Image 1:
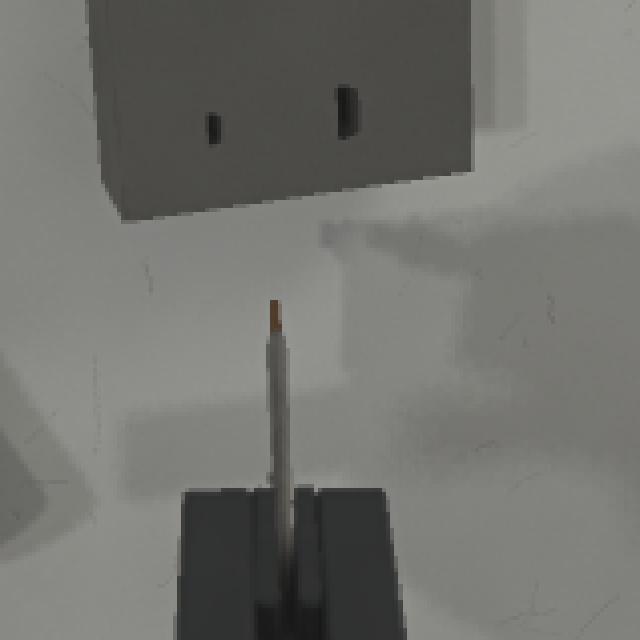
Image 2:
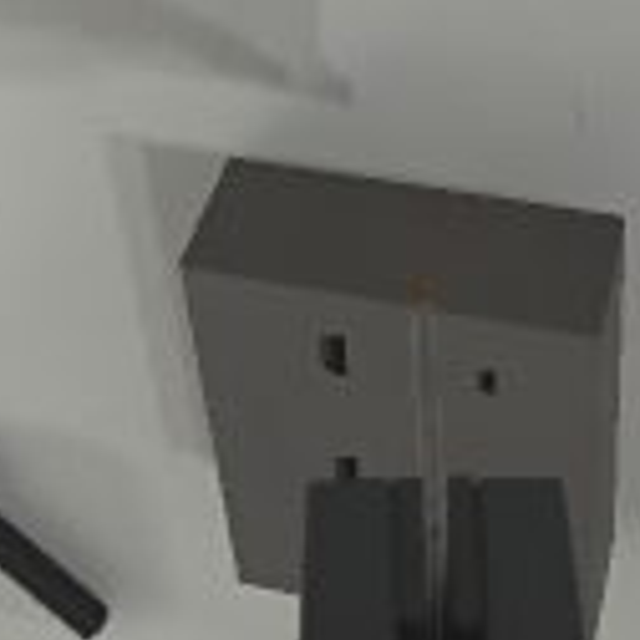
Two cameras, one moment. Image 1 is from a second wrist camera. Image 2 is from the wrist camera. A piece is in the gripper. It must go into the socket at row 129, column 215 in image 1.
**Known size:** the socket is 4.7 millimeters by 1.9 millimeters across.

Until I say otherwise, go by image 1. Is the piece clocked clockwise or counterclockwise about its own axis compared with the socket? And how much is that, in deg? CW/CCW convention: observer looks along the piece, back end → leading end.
Unclear from this view: somewhere between 20 degrees clockwise and 12 degrees counterclockwise. I'd look again from closer, or from another side.

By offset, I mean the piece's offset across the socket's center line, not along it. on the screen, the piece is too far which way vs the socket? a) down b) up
a

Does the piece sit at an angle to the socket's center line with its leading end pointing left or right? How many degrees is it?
Right, 15 degrees

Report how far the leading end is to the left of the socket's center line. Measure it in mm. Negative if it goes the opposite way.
-7

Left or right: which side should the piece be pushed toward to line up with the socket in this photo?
left

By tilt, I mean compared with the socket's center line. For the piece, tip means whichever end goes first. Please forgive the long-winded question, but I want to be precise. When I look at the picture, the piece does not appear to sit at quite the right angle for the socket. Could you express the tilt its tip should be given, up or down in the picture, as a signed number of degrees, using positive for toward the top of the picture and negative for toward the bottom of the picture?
-12°

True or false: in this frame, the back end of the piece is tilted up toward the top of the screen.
False
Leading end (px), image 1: (274, 311)
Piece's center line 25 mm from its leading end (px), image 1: (279, 434)
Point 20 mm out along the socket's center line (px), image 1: (254, 172)
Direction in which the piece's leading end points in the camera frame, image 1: [0.01, -0.41, 0.91]
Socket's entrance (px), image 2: (486, 382)
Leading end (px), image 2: (423, 275)
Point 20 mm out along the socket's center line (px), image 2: (449, 524)
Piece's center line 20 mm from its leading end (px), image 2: (427, 399)
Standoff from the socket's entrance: 7 mm
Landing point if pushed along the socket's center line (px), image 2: (437, 231)
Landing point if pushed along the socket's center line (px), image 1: (261, 292)
